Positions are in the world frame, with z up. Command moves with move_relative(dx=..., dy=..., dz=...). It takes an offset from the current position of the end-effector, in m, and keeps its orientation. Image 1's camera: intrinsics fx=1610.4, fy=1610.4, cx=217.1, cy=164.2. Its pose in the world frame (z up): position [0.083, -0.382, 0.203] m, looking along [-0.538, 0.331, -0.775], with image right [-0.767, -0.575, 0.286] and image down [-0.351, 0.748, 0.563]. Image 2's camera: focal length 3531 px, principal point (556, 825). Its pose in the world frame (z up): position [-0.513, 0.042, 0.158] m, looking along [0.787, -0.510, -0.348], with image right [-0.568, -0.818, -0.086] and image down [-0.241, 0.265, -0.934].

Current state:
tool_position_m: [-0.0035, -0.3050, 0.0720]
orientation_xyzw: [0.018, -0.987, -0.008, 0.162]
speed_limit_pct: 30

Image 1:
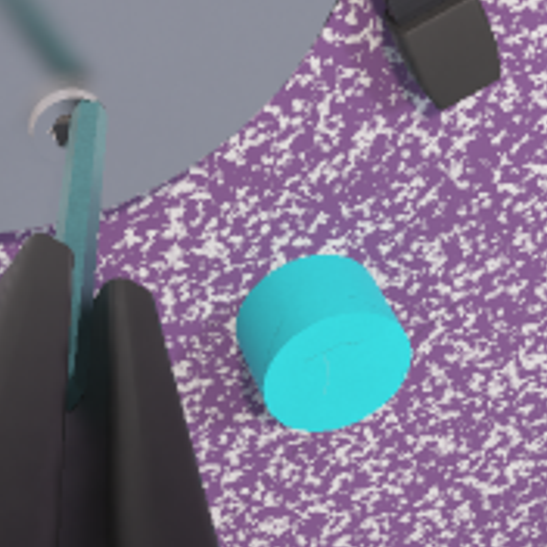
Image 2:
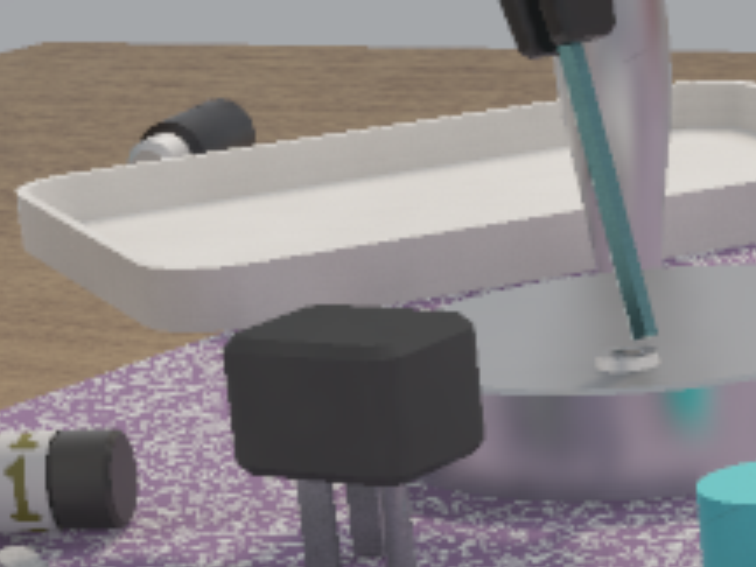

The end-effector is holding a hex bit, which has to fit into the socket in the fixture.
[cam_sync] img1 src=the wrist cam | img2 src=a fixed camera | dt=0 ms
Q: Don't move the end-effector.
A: move_relative(dx=0.0000, dy=0.0000, dz=0.0000)
